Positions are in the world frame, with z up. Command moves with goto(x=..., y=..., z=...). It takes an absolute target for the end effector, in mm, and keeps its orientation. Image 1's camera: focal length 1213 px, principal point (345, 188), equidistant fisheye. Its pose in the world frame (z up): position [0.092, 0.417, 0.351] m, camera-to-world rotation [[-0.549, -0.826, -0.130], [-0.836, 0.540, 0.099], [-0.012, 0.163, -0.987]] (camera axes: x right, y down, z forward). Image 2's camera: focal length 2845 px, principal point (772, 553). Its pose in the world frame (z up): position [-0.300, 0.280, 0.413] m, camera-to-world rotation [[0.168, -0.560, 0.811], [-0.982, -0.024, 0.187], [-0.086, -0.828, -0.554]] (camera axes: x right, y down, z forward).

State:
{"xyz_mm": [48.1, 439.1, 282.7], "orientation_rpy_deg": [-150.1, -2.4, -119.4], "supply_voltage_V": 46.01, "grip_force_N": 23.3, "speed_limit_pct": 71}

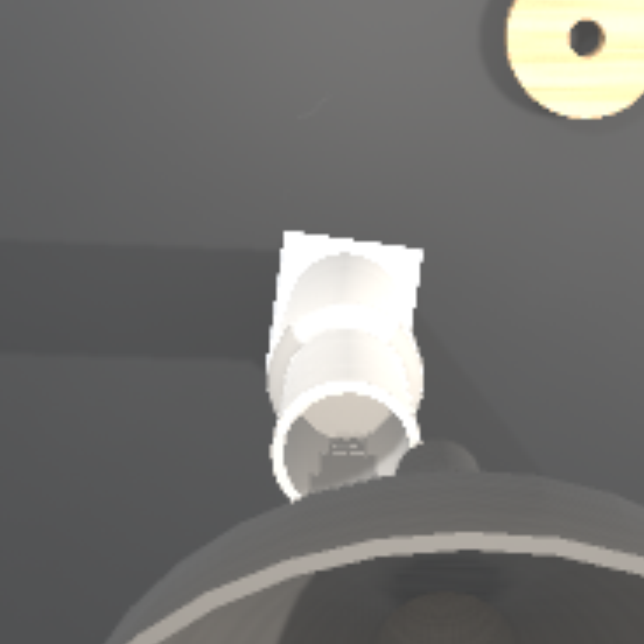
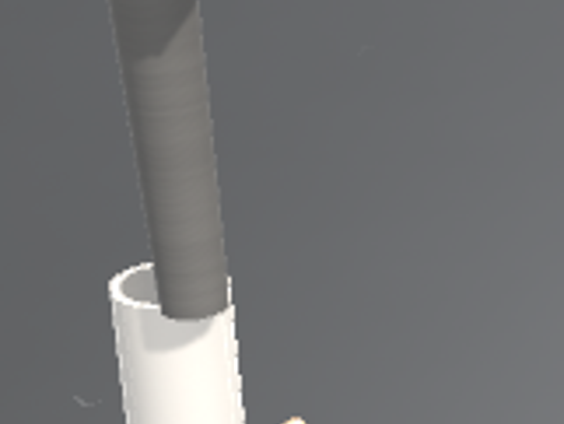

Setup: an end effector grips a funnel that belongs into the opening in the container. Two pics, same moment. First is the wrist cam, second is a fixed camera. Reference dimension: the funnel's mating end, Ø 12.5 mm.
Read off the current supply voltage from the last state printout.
46.01 V
